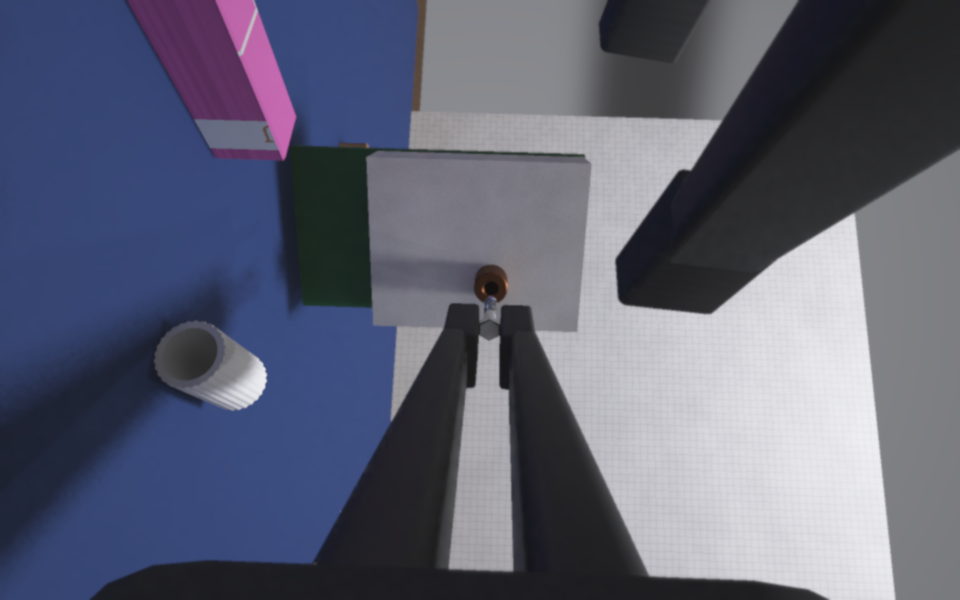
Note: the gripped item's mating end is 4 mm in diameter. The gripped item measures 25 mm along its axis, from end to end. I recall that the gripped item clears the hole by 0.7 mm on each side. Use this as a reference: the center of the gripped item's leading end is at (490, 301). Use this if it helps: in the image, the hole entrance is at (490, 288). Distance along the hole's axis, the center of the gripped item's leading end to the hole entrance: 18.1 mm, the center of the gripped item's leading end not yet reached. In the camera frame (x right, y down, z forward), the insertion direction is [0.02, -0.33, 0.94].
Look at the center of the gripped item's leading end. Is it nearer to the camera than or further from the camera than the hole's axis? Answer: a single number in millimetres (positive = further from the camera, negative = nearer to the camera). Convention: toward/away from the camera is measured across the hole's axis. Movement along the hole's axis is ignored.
-1.6
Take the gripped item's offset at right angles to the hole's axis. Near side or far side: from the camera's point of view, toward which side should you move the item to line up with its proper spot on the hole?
Far side
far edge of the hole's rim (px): (490, 295)
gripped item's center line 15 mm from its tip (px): (489, 317)
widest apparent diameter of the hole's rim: 15 px
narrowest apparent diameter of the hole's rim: 14 px
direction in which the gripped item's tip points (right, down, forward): [0.02, -0.33, 0.94]
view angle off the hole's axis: 19 degrees
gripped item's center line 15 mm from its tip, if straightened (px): (489, 317)
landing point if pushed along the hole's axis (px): (491, 284)
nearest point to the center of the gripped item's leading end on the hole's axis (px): (490, 305)
